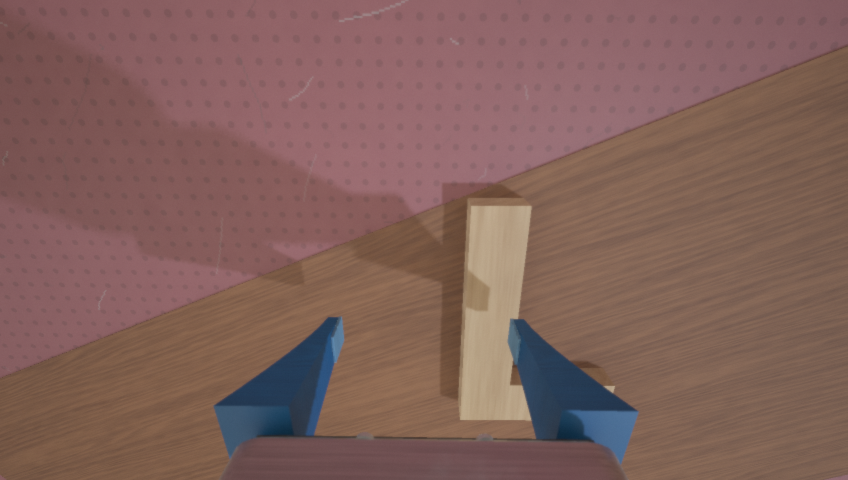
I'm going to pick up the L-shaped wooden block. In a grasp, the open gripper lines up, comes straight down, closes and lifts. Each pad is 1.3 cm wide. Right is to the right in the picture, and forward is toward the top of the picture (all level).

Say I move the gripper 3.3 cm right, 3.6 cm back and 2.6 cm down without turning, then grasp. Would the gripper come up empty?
No

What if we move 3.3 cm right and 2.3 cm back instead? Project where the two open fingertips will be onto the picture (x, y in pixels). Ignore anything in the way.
(415, 366) and (572, 368)

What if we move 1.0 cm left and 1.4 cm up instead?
(312, 348) and (492, 350)
